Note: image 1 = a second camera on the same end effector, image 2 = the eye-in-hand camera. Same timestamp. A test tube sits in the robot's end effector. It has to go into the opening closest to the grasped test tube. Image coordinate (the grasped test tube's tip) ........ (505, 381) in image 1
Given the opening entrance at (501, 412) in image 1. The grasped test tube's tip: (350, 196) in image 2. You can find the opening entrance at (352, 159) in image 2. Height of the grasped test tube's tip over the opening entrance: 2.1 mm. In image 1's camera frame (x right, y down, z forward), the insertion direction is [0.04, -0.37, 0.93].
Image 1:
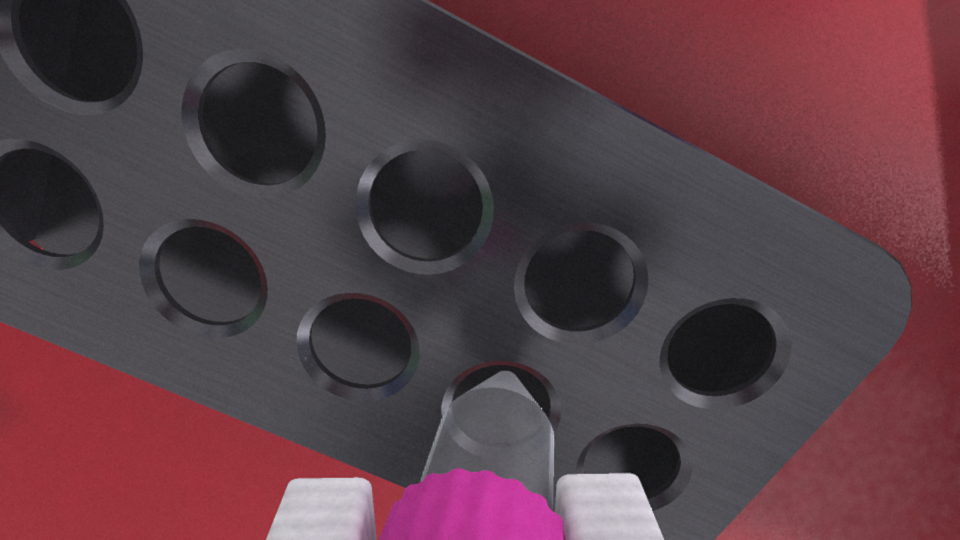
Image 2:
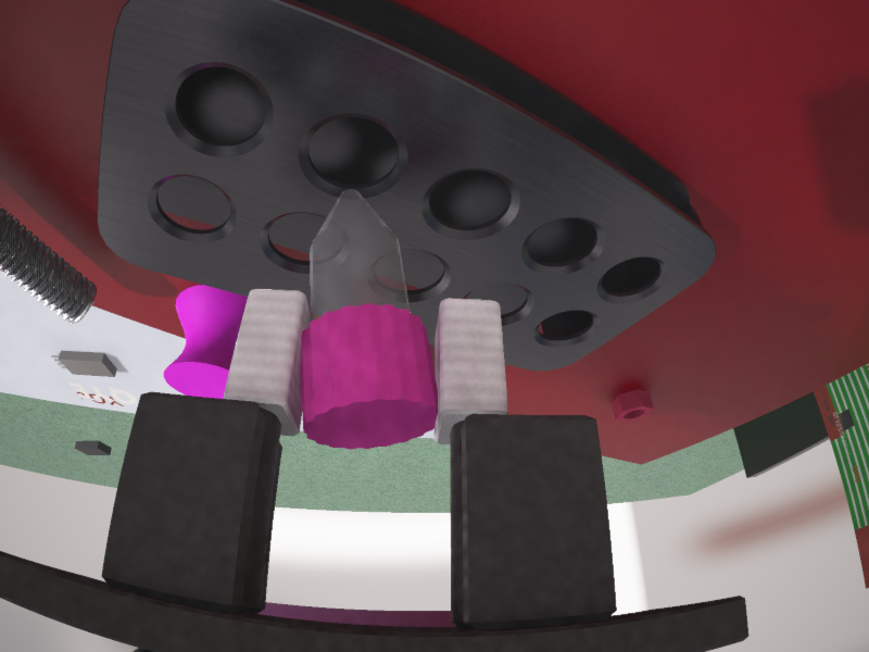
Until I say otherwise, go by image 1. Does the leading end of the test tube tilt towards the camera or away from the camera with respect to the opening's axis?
away

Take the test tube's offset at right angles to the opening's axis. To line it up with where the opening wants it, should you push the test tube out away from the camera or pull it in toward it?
Push out

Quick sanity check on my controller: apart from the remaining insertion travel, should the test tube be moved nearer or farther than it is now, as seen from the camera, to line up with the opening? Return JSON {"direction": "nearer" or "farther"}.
{"direction": "farther"}

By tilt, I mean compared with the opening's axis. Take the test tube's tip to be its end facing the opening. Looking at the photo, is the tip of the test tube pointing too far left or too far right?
It's pointing too far right.

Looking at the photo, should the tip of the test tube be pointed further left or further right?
It should be pointed further left.
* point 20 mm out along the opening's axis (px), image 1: (502, 502)
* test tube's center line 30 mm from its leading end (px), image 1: (480, 526)
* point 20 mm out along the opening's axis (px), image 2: (345, 235)
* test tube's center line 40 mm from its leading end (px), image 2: (368, 383)
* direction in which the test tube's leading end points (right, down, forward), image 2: [-0.16, -0.85, 0.51]
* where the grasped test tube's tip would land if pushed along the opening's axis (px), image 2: (350, 189)
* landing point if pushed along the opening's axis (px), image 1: (505, 374)
